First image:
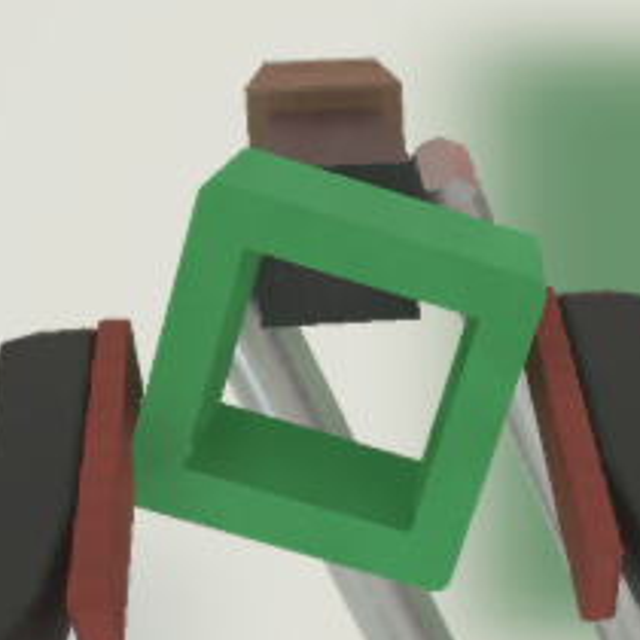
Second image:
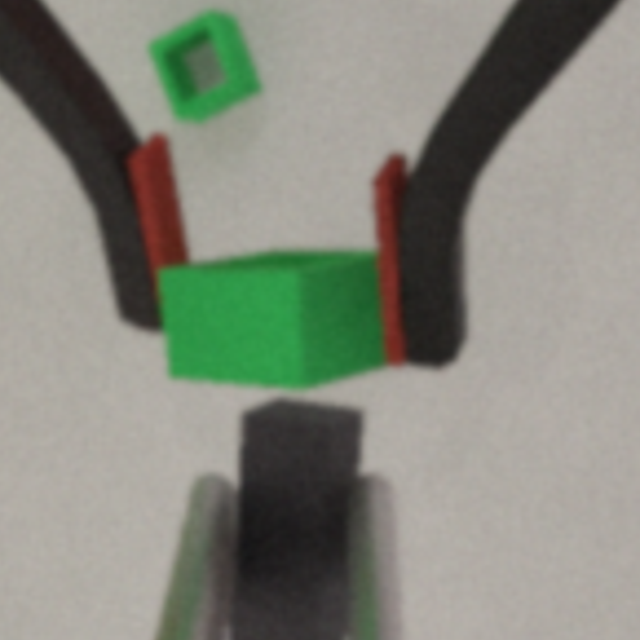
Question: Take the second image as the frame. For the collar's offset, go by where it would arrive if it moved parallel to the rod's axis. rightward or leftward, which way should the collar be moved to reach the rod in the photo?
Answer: rightward
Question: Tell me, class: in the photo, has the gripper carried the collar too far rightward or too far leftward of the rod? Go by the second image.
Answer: It has carried it too far leftward.
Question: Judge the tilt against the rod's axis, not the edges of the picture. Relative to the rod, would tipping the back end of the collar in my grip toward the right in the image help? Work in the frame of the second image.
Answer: Yes
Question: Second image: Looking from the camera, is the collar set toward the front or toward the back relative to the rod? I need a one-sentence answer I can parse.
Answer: It is set toward the front.
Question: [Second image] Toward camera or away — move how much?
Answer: 5.9 mm away from the camera.
